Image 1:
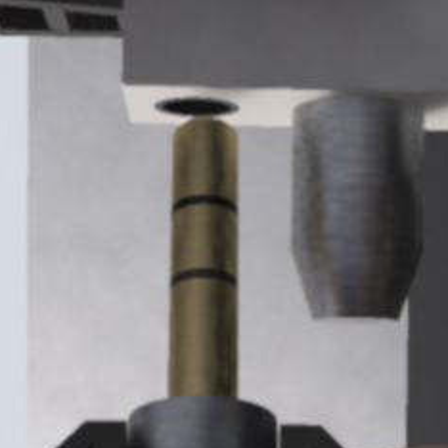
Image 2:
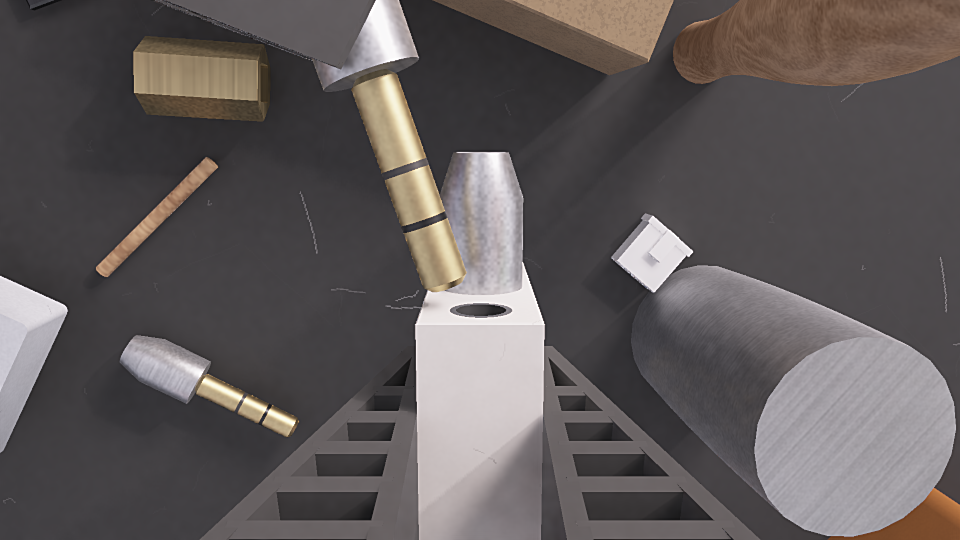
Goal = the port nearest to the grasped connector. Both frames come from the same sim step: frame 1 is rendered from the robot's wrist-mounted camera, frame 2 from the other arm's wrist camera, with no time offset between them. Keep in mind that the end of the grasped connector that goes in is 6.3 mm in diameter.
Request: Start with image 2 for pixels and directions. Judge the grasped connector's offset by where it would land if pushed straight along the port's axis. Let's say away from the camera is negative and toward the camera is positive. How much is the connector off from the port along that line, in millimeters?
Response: -1.1 mm
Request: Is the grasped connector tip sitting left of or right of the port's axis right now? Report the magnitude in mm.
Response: Left, 4.6 mm
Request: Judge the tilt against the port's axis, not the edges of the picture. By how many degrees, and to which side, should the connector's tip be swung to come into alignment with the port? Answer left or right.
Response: 19 degrees, left
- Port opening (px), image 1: [196, 107]
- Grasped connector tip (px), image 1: [205, 128]
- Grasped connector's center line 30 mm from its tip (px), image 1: [202, 421]
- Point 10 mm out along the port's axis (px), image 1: [194, 206]
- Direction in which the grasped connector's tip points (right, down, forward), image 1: [0.01, -0.92, 0.39]
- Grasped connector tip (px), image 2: [447, 286]
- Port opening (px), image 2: [481, 310]
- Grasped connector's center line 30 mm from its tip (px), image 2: [371, 74]
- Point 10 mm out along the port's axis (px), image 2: [481, 238]
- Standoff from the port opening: 3.1 mm
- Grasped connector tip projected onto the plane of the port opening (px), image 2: [447, 308]
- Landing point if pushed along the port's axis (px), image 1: [206, 96]
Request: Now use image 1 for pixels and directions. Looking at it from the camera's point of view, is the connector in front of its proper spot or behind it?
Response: front
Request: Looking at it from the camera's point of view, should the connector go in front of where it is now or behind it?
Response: behind
